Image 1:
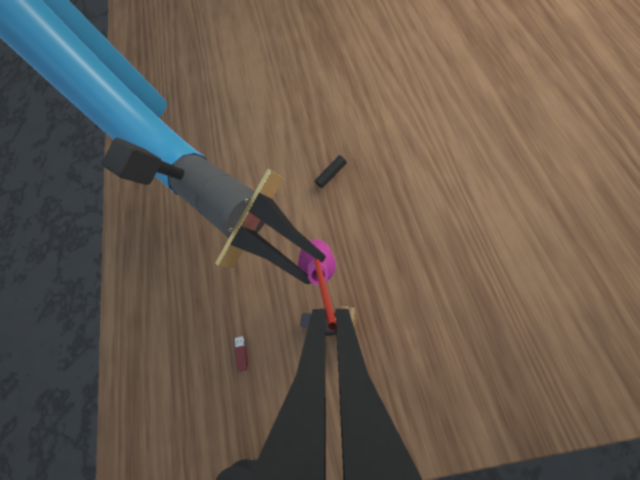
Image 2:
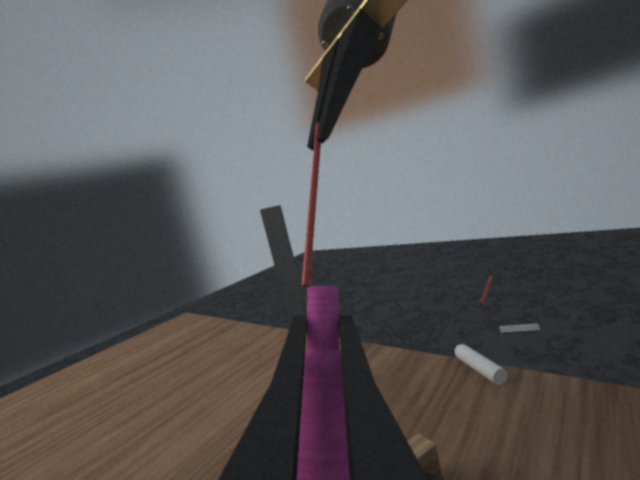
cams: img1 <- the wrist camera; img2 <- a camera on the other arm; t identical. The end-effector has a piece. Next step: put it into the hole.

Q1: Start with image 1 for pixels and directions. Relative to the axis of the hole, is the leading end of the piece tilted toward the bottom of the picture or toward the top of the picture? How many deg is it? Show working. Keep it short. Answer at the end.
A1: Leading end at x=316, y=262
50 mm back along its center line: x=322, y=283
If it were straight, that would be at x=319, y=276
The difference has a component of 7.0 px toward the bottom of the picture
At about 1.47 px/mm, that's 7.0 / 1.47 = 4.8 mm
Its back end leans asin(4.8 / 50) = 6° that way, so its leading end points toward the top of the picture
Answer: Up, 6°
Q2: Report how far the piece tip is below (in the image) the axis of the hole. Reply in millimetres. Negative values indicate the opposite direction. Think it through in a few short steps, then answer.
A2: Leading end at x=316, y=262, hole at x=318, y=275
Gap along the axis ≈ 0.3 mm
Pushed straight in, it lands at x=316, y=261
Its miss has a component of 13.3 px toward the top of the picture
Scale that way ≈ 1.2 px/mm
Offset = 13.3 / 1.2 = 11.1 mm
Answer: -11.1
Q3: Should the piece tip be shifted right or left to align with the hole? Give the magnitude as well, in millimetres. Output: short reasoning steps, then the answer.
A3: Leading end at x=316, y=262, hole at x=318, y=275
Gap along the axis ≈ 0.3 mm
Pushed straight in, it lands at x=316, y=261
Its miss has a component of 1.3 px left
Scale that way ≈ 1.22 px/mm
Offset = 1.3 / 1.22 = 1.1 mm
Answer: Right, 1.1 mm
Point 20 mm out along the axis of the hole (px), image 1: x=319, y=281
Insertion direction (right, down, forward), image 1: [-0.04, -0.12, 0.99]
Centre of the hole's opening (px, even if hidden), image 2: x=322, y=288
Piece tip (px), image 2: x=305, y=285
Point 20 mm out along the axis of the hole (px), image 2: x=322, y=253
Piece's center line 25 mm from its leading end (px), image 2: x=309, y=242
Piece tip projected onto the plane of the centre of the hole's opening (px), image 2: x=305, y=286
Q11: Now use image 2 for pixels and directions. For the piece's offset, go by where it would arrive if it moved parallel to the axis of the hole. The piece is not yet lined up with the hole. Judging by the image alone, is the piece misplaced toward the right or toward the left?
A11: Toward the left
